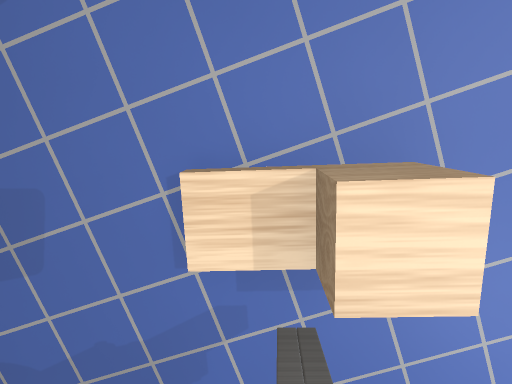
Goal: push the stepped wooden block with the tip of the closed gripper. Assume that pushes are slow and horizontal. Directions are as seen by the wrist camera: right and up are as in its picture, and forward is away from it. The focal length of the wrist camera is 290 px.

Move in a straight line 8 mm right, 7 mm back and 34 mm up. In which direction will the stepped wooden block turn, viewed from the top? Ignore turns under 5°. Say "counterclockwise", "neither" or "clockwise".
neither

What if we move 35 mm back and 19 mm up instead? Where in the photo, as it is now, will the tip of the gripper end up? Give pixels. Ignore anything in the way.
(316, 337)

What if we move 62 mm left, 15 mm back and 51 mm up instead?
(102, 200)
